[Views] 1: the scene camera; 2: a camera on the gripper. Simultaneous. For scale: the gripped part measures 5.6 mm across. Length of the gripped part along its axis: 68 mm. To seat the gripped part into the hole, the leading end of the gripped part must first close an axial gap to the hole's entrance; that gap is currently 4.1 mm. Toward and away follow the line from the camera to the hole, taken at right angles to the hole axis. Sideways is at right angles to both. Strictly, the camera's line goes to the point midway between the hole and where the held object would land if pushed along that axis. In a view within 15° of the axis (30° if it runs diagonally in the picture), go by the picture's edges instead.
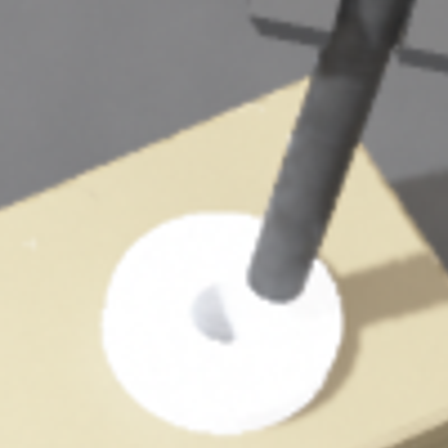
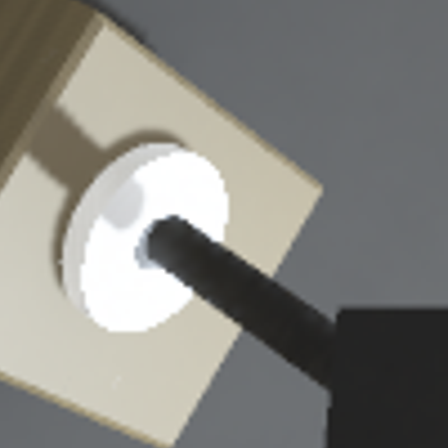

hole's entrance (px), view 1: [224, 312]
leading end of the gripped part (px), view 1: [275, 279]
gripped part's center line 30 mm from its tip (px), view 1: [354, 54]
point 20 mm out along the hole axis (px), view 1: [259, 192]
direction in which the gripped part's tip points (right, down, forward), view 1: [-0.03, 0.50, 0.87]
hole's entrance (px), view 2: [157, 243]
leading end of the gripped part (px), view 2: [167, 239]
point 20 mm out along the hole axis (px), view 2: [294, 322]
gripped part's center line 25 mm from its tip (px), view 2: [323, 351]
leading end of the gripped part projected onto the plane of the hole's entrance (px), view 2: [141, 224]
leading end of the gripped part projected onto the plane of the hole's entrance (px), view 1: [268, 303]
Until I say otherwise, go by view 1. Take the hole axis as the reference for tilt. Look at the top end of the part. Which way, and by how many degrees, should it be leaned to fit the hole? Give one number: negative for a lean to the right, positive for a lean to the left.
+2°
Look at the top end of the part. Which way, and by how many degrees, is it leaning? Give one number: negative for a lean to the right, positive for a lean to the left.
-2°
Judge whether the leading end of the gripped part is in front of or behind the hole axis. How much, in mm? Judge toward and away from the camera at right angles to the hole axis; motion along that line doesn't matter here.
behind, 2 mm
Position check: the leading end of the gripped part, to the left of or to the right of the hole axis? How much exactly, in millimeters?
right, 3 mm
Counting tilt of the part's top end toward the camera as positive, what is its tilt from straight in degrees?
-8°
